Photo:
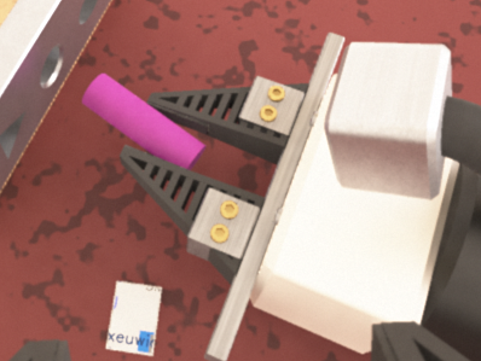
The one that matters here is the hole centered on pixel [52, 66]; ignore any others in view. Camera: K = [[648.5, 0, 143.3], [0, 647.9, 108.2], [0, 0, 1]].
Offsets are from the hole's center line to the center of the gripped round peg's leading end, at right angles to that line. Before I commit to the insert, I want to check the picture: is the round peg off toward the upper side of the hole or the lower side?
It's off toward the lower side in the picture.

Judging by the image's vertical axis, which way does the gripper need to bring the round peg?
Up

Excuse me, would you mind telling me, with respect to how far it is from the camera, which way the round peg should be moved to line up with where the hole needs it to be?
Nearer the camera

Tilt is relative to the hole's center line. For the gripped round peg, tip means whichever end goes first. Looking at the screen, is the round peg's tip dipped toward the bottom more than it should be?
No

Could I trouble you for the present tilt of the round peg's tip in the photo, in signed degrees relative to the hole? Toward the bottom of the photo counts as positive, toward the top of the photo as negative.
-14°
